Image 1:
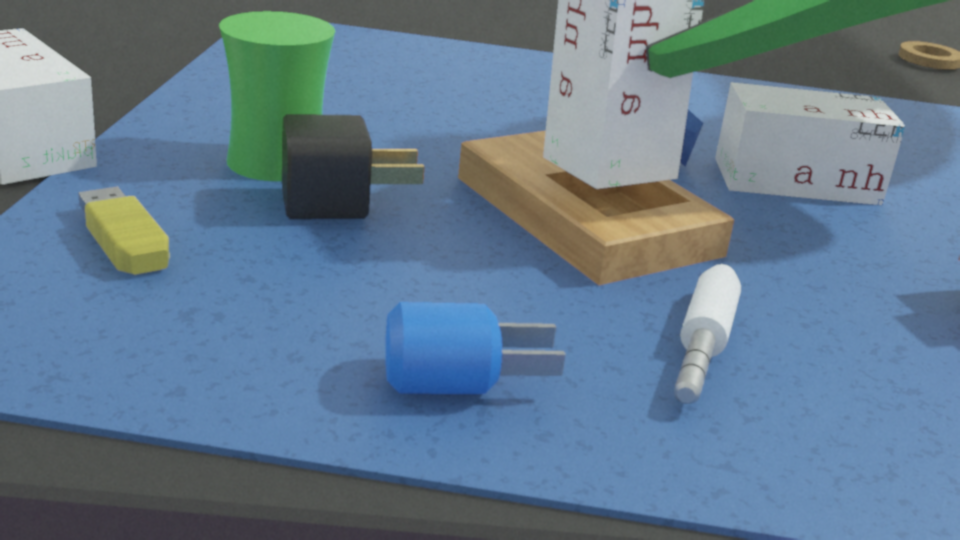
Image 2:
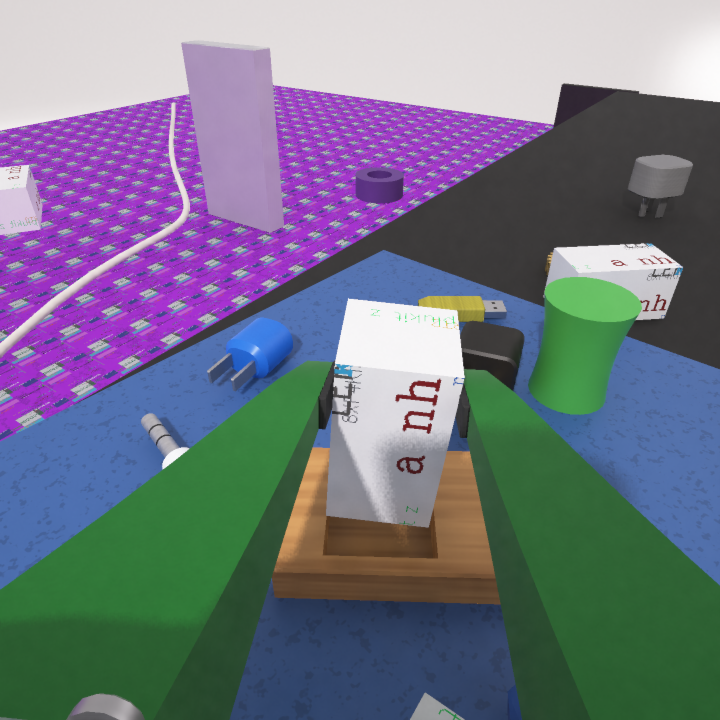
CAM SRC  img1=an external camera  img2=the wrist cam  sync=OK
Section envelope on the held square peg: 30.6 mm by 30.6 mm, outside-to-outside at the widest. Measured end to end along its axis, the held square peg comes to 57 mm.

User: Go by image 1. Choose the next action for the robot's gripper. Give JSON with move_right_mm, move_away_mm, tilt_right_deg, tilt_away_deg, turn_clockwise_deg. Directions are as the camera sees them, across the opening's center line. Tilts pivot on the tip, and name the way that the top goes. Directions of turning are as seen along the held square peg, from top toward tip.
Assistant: {"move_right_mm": 3.5, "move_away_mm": 3.5, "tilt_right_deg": 2, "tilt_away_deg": -4, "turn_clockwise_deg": -3}
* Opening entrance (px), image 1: (617, 187)
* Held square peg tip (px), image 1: (609, 167)
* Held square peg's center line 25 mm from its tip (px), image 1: (618, 90)
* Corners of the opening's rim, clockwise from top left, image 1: (544, 174), (626, 161), (691, 201), (606, 217)
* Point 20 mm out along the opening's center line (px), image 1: (626, 129)
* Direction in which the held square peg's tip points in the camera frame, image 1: [-0.08, 0.91, 0.40]
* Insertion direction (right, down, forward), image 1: [-0.10, 0.88, 0.46]
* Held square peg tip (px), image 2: (380, 482)
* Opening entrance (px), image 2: (380, 510)
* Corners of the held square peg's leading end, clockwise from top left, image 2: (337, 442), (427, 452), (428, 527), (325, 515)
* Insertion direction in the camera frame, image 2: [-0.01, 0.81, 0.58]
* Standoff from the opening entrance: 8 mm
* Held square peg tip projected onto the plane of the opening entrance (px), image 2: (379, 498)
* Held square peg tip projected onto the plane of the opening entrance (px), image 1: (605, 190)
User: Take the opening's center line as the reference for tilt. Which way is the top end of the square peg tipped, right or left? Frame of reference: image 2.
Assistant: It's tipped right.
